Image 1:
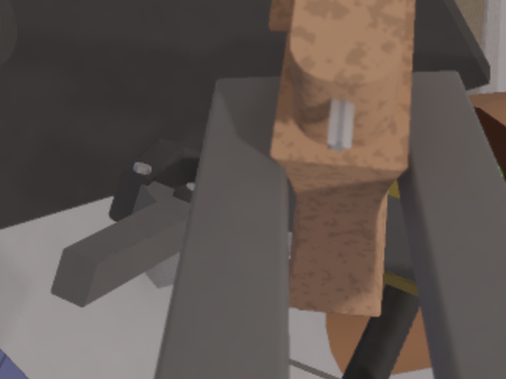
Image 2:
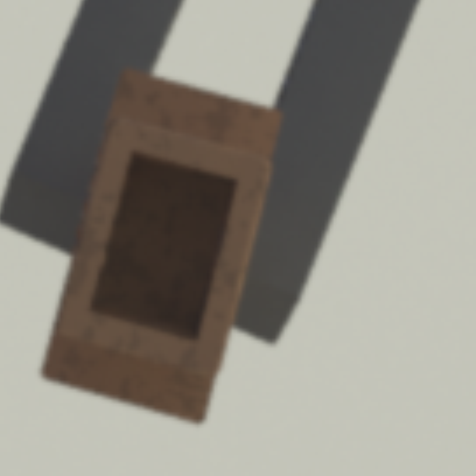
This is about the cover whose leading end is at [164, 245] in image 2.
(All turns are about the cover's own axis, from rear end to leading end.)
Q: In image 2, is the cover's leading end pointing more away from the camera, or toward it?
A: Toward
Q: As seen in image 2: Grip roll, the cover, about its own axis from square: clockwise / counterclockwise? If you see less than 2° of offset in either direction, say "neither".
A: Counterclockwise
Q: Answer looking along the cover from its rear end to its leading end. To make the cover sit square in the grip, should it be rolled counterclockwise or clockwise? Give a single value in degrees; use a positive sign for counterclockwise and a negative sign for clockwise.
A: 8
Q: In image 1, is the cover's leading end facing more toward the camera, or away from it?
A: Away
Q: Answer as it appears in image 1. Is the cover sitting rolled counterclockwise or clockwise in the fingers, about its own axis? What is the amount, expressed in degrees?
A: 8° clockwise
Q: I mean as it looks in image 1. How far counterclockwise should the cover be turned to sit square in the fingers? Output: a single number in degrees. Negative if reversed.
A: 8
